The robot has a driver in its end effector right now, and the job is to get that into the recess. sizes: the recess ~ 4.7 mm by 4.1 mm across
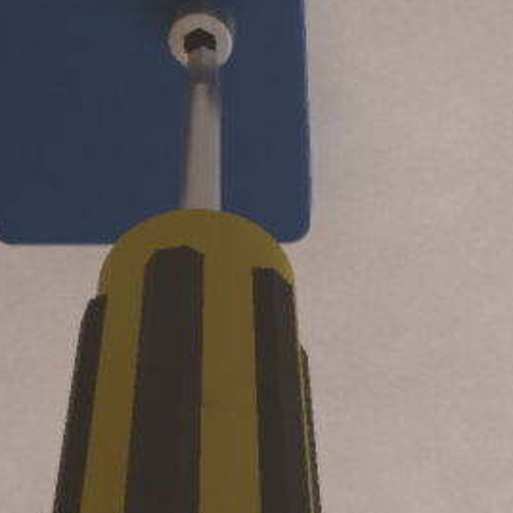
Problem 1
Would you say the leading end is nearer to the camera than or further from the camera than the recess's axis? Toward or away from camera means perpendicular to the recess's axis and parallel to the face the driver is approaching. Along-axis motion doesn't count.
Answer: further
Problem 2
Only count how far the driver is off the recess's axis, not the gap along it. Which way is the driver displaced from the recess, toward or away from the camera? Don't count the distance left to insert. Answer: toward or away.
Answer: away
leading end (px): x=203, y=60
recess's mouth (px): x=199, y=44
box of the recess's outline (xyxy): [183, 28, 216, 59]
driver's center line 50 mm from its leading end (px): x=196, y=310
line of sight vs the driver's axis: 27.3 degrees
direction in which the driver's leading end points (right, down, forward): [-0.08, -0.47, 0.88]
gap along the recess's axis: 1.5 mm
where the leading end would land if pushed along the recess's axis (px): x=204, y=55
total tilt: 5.8 degrees
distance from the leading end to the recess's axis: 1.6 mm
